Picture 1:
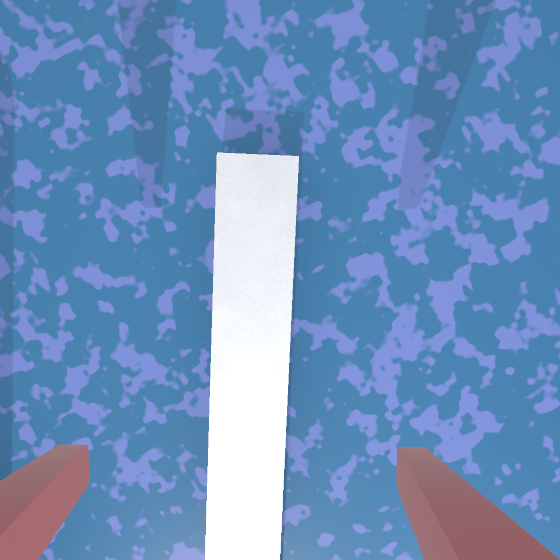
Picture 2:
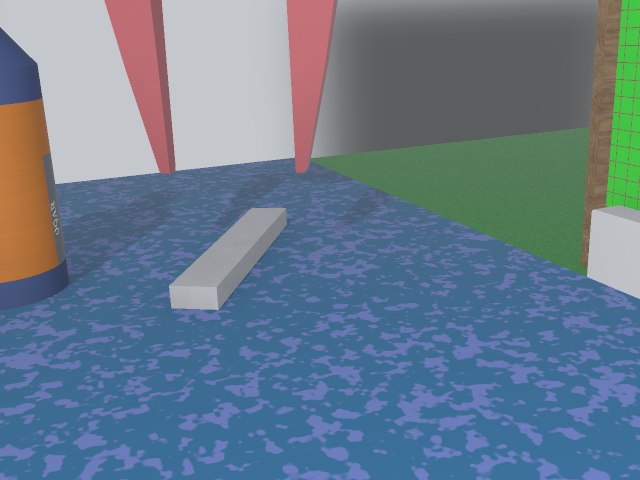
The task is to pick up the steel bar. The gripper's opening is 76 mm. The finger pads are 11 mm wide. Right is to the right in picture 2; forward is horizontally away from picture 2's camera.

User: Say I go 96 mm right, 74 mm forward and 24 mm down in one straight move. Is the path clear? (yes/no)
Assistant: yes
